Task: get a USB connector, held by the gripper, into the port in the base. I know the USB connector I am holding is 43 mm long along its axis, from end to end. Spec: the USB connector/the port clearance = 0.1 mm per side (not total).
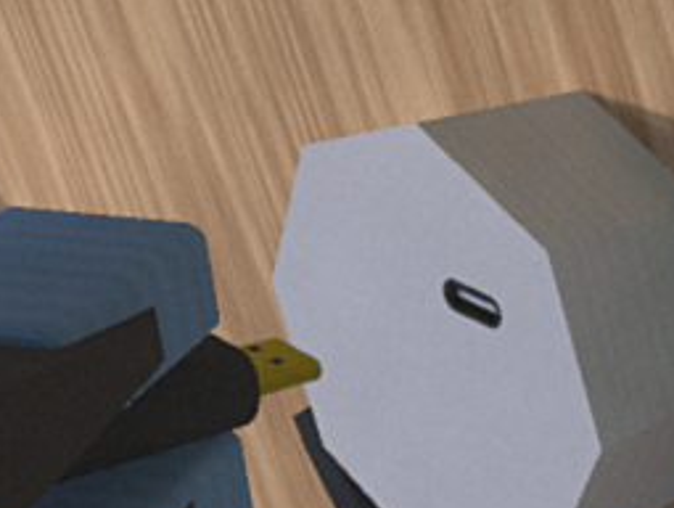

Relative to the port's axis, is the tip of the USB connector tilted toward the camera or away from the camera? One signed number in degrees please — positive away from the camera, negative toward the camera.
2

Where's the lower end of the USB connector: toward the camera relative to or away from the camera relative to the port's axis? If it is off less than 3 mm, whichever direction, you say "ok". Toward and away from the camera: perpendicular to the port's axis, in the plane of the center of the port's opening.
ok

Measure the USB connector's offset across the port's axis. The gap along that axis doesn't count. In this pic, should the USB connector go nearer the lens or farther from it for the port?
Farther

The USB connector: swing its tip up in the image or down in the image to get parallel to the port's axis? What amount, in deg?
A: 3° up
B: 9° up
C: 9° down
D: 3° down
A
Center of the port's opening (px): (472, 303)
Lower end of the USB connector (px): (297, 357)
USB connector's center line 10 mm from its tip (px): (196, 385)
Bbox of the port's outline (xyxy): [447, 284, 497, 322]
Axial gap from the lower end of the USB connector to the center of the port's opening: 21.3 mm
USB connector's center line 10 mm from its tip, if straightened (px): (196, 392)
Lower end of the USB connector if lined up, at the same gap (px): (294, 364)
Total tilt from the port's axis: 4°
